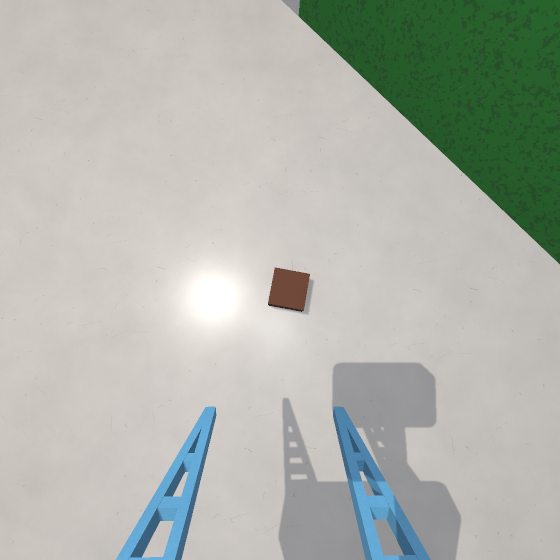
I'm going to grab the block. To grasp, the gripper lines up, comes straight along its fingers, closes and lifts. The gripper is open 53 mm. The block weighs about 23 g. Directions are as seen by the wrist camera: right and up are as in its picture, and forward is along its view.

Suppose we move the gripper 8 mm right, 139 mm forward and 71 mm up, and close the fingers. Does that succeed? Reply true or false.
false
